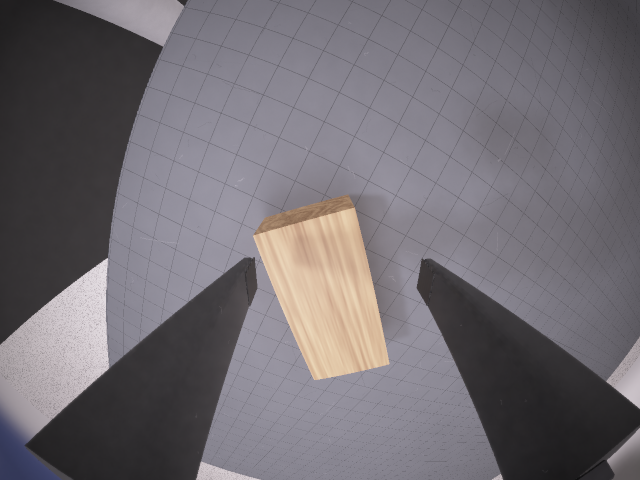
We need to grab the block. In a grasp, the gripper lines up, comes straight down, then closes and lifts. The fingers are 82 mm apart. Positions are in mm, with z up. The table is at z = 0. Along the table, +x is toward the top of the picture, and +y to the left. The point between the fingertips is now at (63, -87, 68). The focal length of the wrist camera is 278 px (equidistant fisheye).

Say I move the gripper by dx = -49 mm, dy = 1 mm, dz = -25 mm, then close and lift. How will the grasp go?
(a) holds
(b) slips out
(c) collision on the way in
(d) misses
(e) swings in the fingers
d

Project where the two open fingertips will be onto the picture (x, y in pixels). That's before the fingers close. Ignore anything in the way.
(270, 321) and (394, 321)

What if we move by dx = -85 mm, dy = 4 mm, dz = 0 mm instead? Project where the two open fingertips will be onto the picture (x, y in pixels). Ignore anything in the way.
(265, 384) and (388, 384)
